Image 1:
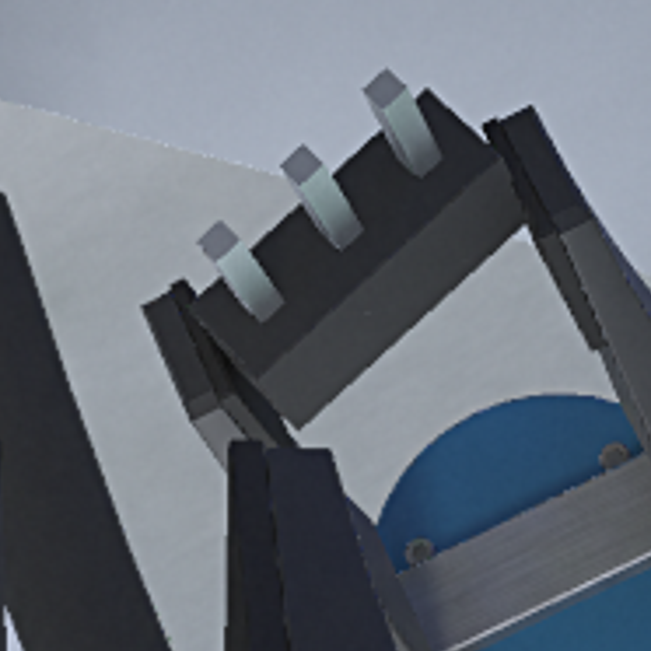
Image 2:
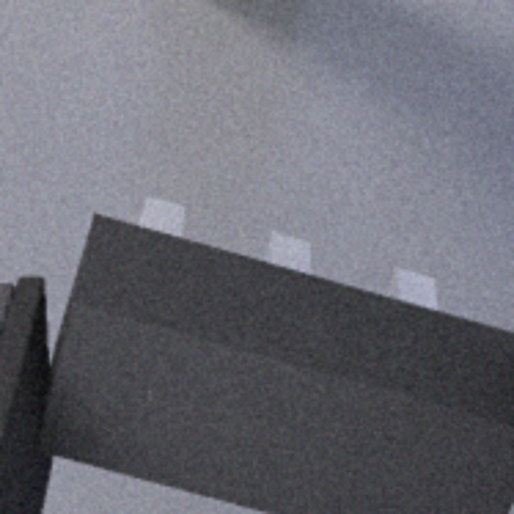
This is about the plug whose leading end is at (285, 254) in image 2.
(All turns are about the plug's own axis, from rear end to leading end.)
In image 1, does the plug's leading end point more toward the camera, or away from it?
Toward

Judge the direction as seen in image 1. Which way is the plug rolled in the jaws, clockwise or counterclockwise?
Counterclockwise

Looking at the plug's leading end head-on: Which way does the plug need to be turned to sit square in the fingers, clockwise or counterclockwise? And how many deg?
17 deg clockwise
